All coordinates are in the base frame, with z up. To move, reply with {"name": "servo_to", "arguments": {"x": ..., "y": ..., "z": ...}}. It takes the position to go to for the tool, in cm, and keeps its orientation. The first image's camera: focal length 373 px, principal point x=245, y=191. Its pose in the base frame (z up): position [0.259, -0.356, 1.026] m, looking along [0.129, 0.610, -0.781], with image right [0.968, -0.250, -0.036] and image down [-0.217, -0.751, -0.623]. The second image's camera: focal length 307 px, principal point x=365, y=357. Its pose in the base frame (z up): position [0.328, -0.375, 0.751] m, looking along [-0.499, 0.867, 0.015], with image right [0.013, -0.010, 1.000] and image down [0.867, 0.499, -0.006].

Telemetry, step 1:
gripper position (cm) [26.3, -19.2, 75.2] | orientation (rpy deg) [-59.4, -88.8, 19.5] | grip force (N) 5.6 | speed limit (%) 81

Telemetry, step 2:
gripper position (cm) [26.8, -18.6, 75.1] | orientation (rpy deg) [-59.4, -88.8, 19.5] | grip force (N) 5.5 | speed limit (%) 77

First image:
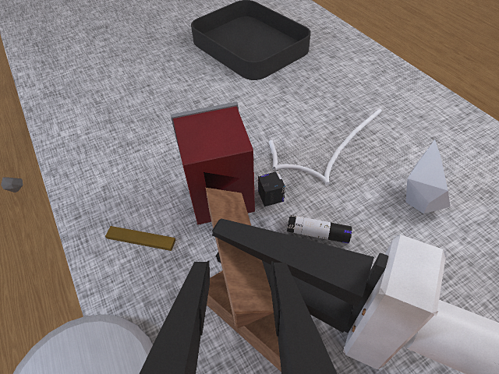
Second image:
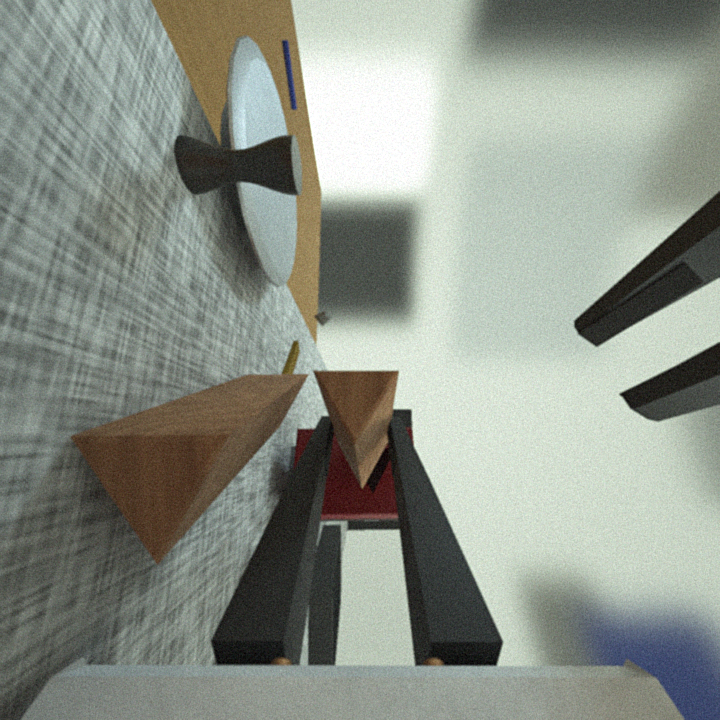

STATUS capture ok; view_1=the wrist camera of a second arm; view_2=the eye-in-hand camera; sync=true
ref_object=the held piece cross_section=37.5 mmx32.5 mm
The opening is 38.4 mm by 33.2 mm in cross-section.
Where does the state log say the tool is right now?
[26.8, -18.6, 75.1]
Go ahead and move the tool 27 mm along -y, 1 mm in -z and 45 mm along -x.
{"name": "servo_to", "arguments": {"x": 22.3, "y": -21.3, "z": 75.0}}
